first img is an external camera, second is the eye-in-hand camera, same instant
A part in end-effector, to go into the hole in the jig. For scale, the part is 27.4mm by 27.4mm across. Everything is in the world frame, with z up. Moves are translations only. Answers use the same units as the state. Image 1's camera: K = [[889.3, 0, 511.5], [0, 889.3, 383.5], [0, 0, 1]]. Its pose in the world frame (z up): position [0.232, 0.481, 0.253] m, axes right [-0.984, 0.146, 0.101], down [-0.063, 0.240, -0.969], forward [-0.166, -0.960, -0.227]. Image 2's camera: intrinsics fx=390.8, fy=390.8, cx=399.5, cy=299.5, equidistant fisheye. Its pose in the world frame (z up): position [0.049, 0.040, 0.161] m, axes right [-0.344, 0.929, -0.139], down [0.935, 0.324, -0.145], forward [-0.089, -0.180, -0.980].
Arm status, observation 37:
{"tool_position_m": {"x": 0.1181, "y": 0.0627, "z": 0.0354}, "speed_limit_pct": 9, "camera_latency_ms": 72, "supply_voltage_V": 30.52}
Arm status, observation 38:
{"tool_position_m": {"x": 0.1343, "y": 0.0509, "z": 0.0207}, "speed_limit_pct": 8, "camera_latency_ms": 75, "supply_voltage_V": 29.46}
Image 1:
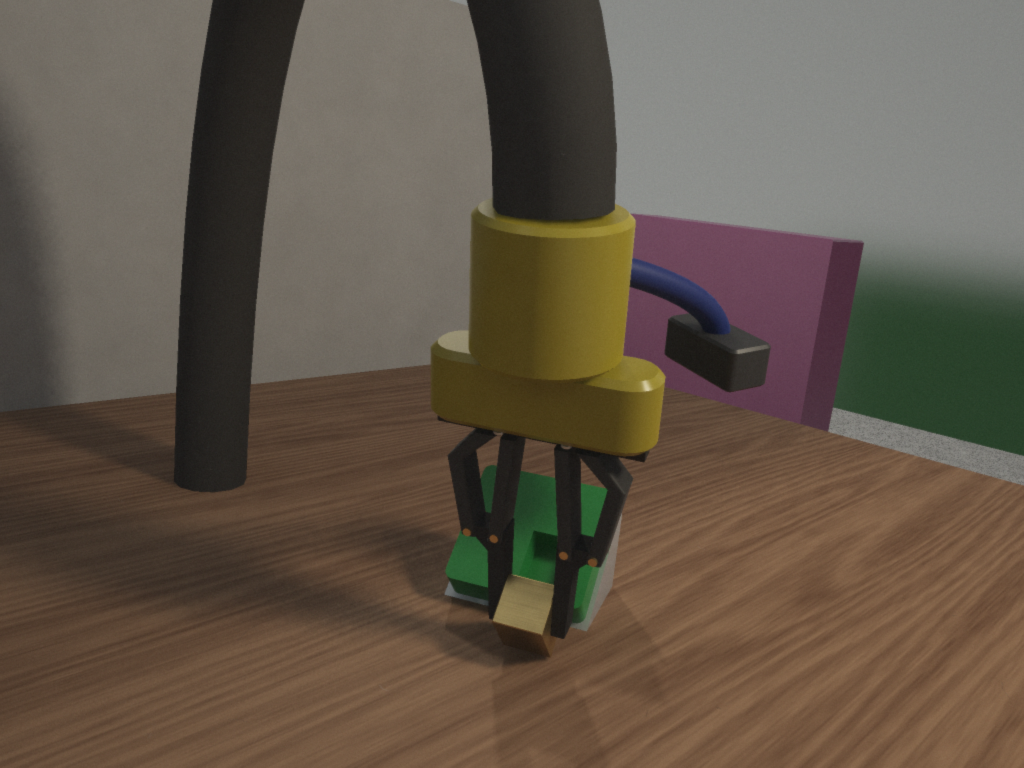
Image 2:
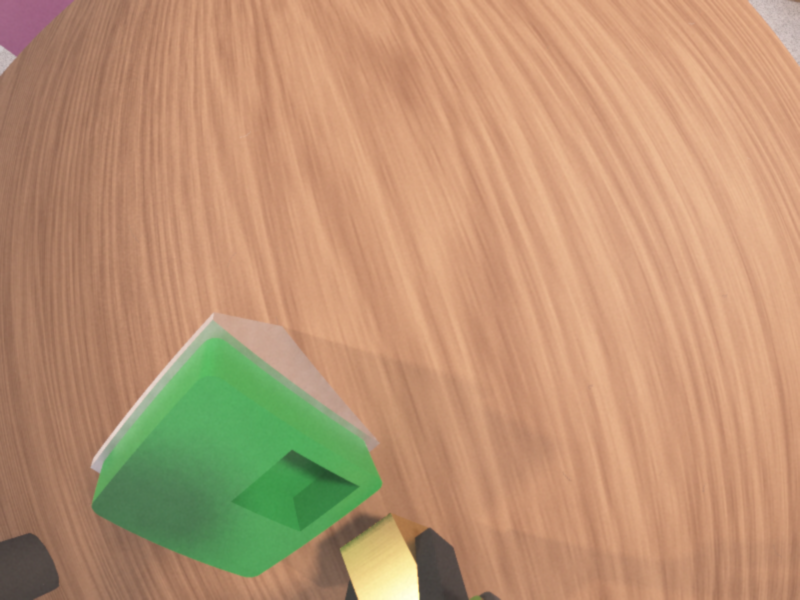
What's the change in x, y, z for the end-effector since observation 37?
{"x": 0.0162, "y": -0.0118, "z": -0.0147}
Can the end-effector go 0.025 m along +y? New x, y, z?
{"x": 0.1343, "y": 0.0759, "z": 0.0207}
